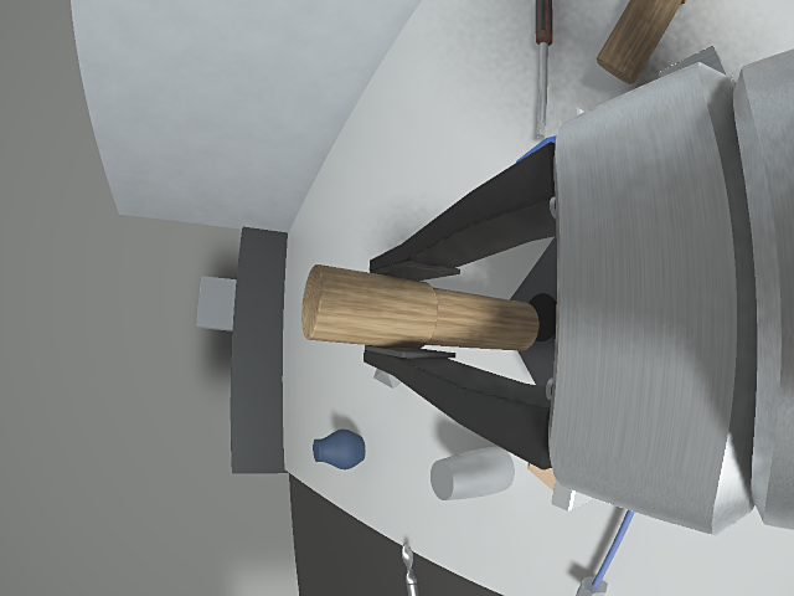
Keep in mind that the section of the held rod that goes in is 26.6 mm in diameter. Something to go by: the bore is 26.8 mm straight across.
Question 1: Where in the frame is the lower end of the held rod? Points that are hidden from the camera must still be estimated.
[523, 326]
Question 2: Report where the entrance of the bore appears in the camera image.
[541, 317]
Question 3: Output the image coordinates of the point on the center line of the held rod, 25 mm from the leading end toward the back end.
[489, 323]
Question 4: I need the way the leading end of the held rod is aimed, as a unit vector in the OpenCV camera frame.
[0.89, 0.13, 0.44]
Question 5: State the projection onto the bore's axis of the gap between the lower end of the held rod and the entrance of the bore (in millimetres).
8
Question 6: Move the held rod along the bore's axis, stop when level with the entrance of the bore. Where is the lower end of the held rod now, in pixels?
[533, 327]
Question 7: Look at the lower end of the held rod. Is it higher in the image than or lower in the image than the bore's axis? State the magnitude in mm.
6 mm lower
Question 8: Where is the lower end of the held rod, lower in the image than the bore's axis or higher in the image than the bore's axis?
Lower
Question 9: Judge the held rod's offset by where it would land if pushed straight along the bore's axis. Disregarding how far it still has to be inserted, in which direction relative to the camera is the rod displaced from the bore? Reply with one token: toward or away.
away
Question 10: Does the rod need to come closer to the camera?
Yes.
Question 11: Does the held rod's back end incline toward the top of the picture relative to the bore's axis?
Yes
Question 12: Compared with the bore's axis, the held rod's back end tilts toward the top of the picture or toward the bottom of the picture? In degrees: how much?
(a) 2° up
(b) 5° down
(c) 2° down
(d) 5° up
a
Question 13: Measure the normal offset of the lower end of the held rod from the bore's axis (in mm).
8
